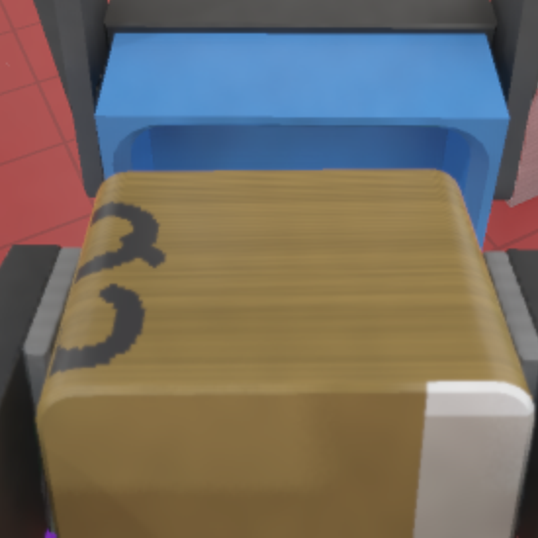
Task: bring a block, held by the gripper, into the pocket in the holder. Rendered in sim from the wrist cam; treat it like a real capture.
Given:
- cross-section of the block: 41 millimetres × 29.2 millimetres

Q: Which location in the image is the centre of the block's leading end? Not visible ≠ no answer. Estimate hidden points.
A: (278, 271)

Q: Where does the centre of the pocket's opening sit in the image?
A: (299, 224)

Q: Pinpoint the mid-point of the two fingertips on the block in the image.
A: (282, 335)

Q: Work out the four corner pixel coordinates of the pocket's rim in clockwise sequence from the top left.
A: (124, 135), (478, 137), (448, 300), (147, 297)

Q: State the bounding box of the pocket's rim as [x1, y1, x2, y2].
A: [124, 135, 478, 300]

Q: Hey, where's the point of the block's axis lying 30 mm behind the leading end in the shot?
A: (284, 490)

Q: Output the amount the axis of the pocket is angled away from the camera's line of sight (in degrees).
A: 48.3 degrees

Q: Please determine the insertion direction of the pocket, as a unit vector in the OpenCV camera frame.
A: [0.02, -0.62, 0.79]

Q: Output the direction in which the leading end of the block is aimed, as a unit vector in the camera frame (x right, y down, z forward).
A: [-0.01, -0.45, 0.89]

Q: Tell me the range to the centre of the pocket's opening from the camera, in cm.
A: 12.5 cm

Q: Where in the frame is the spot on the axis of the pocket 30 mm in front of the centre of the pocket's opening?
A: (301, 433)

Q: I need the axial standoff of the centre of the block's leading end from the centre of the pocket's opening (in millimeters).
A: 13.5 mm

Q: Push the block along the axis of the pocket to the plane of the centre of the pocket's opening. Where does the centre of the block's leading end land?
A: (279, 188)

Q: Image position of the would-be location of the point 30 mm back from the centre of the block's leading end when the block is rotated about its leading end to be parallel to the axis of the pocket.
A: (276, 529)

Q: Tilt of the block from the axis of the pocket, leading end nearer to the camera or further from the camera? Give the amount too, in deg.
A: Further, 11.6 degrees

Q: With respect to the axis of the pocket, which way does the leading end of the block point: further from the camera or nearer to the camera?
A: Further

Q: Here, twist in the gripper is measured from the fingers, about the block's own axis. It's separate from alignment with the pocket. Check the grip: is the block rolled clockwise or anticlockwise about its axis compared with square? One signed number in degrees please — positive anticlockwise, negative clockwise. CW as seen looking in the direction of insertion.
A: 0.1

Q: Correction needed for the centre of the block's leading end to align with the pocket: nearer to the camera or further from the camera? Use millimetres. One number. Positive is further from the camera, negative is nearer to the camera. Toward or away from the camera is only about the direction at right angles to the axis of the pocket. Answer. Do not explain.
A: 6.9

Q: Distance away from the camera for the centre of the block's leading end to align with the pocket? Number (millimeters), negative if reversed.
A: 6.9

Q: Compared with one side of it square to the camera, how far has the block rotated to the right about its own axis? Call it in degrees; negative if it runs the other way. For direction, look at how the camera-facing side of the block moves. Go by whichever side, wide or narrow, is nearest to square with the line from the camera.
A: 1.2

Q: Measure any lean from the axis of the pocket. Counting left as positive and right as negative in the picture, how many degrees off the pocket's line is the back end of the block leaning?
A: -1.5°

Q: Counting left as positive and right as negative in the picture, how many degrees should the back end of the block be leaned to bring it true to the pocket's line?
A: 1.5°
